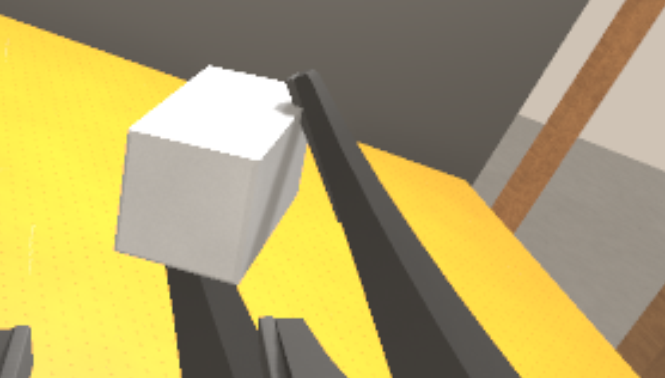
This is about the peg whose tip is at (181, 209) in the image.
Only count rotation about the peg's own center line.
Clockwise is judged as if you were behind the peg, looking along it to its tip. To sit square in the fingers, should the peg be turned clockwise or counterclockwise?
Clockwise

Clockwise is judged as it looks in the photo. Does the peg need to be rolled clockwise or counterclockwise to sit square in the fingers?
Counterclockwise

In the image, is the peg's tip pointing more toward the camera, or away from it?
Toward

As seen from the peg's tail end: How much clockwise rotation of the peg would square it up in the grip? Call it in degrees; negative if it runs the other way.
+31
